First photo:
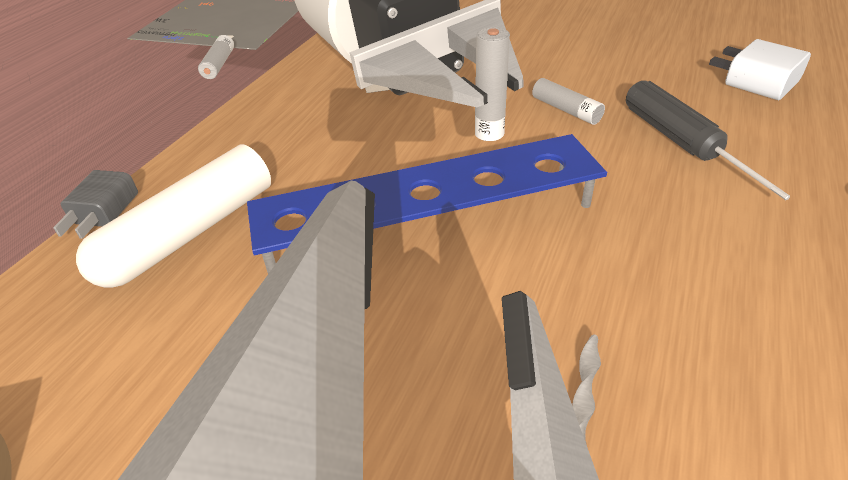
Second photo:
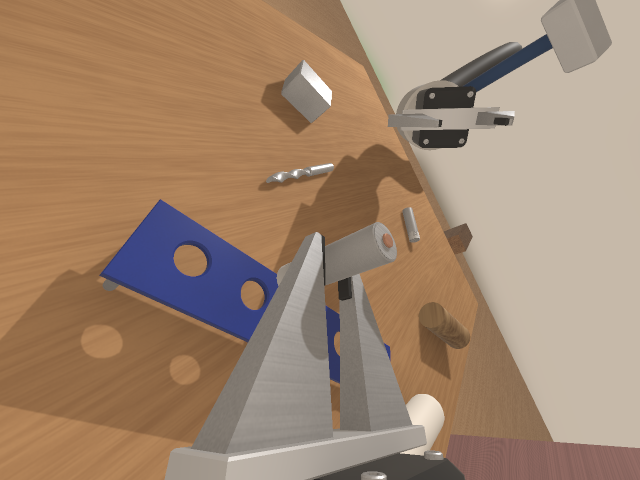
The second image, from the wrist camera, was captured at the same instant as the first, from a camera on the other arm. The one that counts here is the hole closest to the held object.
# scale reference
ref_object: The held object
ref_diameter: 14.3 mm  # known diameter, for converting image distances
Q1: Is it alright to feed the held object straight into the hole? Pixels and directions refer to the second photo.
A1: Yes. It's lined up and straight, so slide it straight in.
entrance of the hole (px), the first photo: [488, 175]
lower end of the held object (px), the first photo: [489, 133]
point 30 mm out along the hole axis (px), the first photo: [490, 125]
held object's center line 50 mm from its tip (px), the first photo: [493, 33]
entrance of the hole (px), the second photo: [255, 294]
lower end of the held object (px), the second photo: [289, 280]
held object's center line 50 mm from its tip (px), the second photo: [386, 241]
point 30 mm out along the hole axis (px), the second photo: [295, 277]
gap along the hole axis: 25.4 mm
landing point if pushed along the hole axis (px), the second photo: [256, 294]
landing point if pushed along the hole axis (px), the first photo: [487, 176]

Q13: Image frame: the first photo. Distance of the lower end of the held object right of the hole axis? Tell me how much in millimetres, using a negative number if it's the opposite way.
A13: -0.3
